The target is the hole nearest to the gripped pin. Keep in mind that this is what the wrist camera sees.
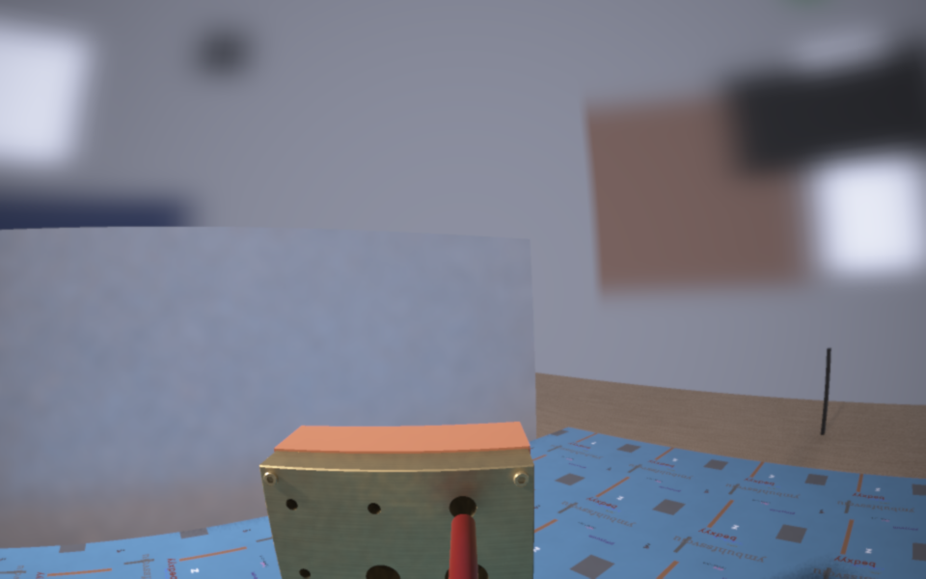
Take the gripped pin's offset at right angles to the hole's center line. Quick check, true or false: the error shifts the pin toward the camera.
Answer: False
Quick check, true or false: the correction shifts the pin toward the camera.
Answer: True
